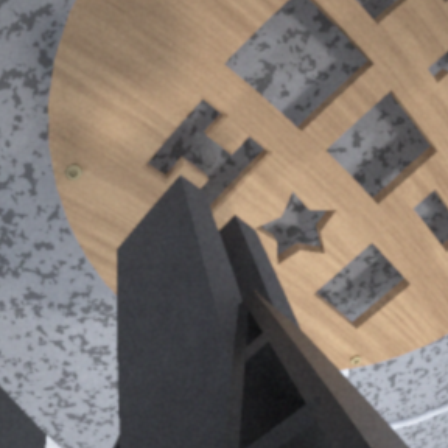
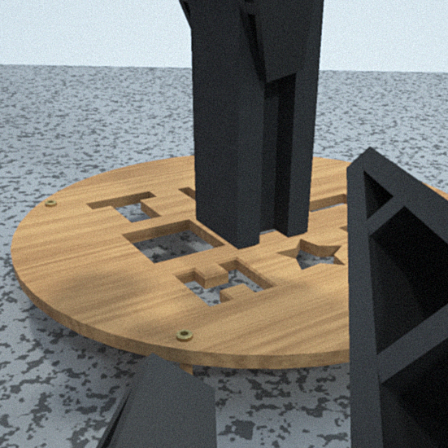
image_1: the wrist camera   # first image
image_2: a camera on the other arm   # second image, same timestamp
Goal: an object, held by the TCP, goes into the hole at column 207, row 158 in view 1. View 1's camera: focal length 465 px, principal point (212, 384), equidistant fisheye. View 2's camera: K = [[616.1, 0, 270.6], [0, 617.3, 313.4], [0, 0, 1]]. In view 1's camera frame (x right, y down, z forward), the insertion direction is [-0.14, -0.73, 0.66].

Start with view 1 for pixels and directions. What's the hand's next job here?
Shift the object 14.7 mm to the right and 12.4 mm toward the viewer. Then push it straight in.
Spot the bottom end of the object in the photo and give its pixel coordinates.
(186, 236)
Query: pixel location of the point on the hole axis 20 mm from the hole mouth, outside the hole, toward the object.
(215, 178)
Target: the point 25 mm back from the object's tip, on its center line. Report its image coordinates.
(196, 279)
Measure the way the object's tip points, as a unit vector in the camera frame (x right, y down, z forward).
[-0.16, -0.74, 0.66]
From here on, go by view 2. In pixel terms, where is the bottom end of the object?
(250, 228)
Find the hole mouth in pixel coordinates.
(224, 279)
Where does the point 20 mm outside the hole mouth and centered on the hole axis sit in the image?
(223, 238)
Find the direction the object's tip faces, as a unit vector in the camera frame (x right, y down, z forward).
[-0.04, 0.86, 0.51]
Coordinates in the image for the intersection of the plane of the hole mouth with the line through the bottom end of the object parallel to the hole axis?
(250, 296)
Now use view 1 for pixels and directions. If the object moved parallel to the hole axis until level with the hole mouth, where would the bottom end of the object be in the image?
(178, 197)
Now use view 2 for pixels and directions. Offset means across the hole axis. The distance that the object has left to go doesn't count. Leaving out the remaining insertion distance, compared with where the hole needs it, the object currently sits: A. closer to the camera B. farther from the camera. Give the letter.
A
